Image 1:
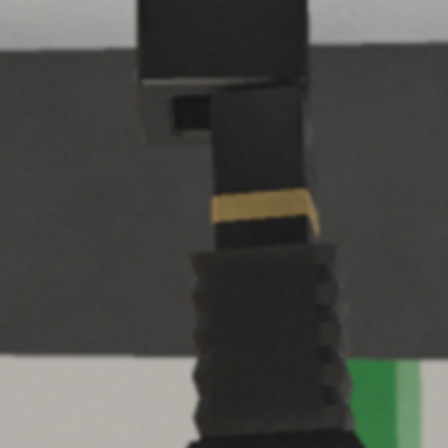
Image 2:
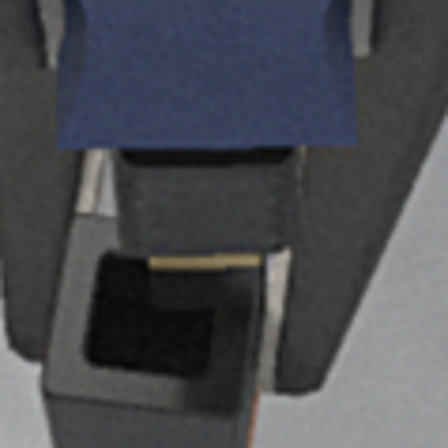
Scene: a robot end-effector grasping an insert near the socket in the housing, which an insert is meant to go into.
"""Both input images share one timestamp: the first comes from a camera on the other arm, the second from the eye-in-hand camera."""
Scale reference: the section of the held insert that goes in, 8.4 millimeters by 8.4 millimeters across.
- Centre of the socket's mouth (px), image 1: (223, 116)
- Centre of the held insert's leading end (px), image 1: (261, 105)
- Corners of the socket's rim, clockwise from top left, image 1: (171, 97), (275, 95), (273, 134), (175, 135)
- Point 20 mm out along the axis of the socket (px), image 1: (227, 322)
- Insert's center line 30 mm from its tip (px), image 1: (276, 435)
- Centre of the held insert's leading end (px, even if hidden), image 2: (205, 261)
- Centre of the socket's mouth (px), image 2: (154, 313)
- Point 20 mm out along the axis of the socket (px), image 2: (144, 210)
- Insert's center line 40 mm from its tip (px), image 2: (204, 38)
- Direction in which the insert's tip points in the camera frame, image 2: [-0.01, 0.42, 0.91]
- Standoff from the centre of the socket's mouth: 0.9 mm
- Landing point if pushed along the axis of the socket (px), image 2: (205, 265)
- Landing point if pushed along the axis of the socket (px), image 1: (260, 96)

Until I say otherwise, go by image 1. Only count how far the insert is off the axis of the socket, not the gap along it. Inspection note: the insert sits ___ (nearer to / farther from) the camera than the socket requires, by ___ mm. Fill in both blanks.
Nearer to, 4.6 mm

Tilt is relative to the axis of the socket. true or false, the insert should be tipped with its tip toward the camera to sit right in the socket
false

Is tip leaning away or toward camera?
toward

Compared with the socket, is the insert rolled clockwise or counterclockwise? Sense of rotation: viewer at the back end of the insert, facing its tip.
Counterclockwise
